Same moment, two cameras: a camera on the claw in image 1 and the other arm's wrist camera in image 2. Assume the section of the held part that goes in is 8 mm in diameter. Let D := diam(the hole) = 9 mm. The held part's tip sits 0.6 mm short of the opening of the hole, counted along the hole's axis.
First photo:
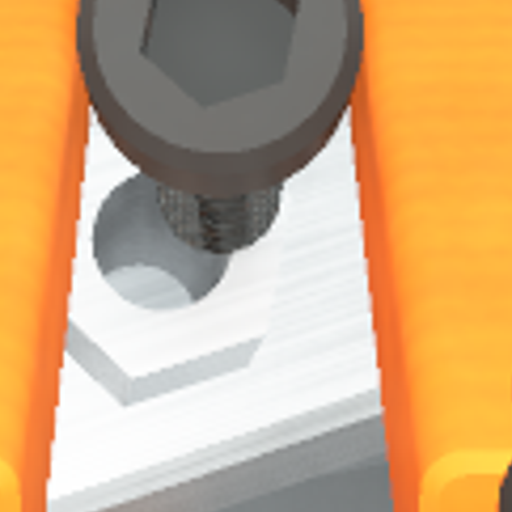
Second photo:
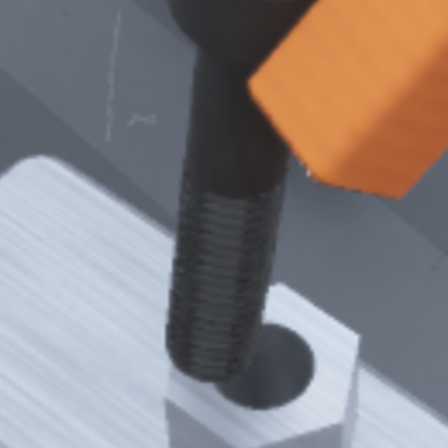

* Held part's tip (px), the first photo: [220, 192]
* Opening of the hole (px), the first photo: [162, 239]
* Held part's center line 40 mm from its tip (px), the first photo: [220, 70]
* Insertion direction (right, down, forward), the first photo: [-0.08, 0.44, 0.90]
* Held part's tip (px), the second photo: [210, 346]
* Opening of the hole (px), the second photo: [262, 365]
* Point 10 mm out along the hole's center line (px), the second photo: [259, 294]
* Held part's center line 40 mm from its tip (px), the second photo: [255, 22]
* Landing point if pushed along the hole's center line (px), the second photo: [211, 350]
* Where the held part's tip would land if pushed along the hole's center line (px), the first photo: [219, 194]
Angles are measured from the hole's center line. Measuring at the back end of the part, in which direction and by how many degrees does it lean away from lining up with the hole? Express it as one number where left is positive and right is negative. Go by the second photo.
-7°
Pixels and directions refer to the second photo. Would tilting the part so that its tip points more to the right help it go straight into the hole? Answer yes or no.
yes
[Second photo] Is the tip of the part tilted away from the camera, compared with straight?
Yes
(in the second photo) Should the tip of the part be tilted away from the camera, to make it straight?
No
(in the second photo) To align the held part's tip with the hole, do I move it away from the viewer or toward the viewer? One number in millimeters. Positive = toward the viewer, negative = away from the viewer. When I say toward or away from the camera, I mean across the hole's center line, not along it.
2
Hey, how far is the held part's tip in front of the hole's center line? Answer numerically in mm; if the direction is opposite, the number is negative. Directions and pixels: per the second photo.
-2
